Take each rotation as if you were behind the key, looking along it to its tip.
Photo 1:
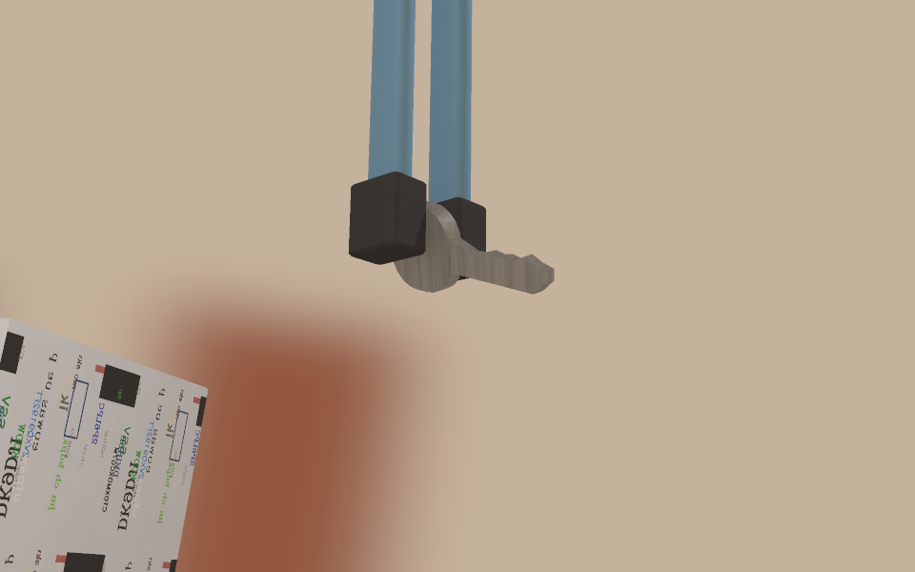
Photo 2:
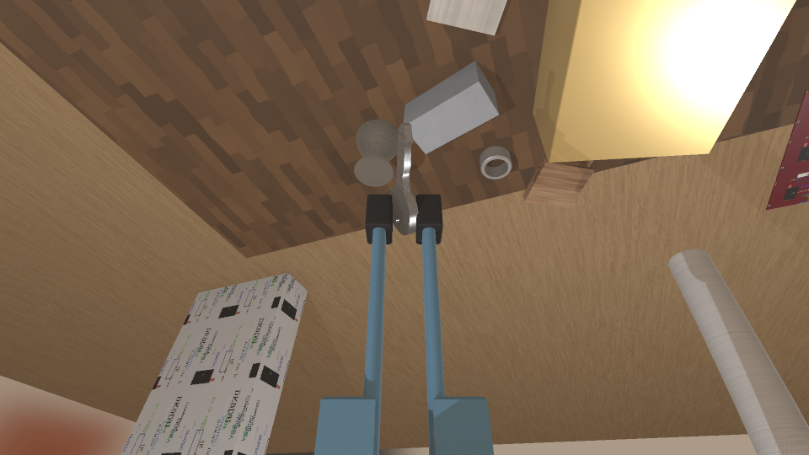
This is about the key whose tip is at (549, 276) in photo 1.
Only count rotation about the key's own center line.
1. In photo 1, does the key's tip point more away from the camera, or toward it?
toward

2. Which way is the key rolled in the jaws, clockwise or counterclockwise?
clockwise

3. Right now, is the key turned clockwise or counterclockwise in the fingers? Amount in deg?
clockwise, 27°
